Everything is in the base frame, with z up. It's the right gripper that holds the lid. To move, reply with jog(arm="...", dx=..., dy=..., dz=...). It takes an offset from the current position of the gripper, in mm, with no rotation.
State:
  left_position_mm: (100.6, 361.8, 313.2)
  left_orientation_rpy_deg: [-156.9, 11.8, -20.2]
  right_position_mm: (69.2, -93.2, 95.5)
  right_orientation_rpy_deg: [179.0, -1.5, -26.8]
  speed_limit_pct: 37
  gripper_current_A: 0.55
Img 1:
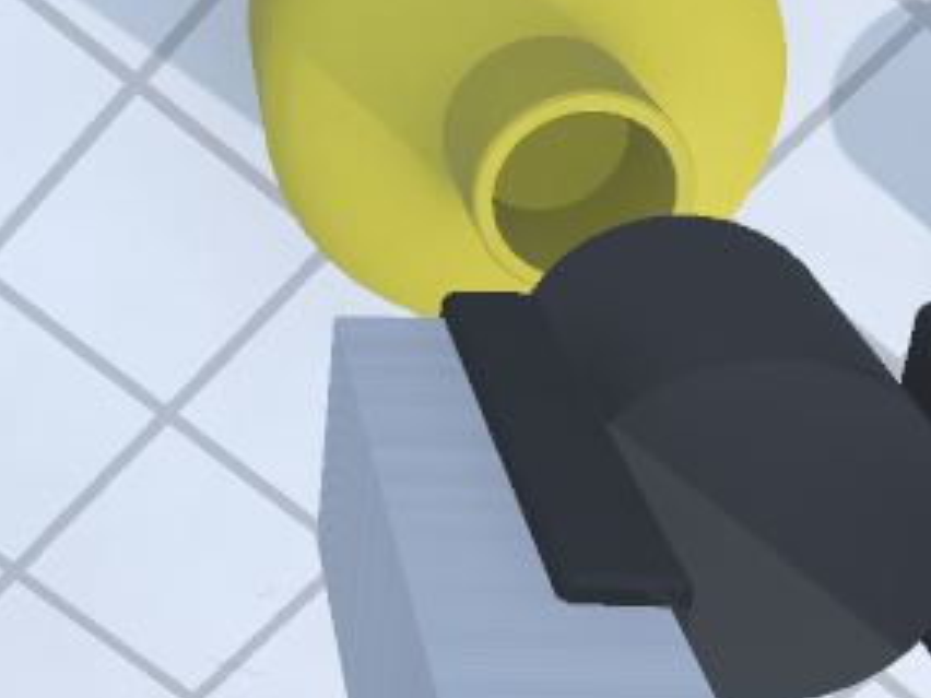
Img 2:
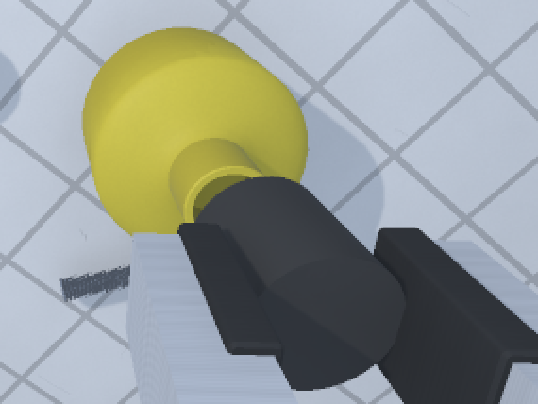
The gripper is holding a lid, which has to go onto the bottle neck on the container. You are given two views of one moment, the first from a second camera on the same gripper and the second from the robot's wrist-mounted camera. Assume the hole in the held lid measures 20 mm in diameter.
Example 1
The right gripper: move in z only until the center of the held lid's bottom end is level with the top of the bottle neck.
jog(arm="right", dx=0.0, dy=0.0, dz=-21.8)
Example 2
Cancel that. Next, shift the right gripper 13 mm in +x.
jog(arm="right", dx=13.0, dy=0.0, dz=0.0)
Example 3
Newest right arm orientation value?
[179.0, -1.5, -26.8]
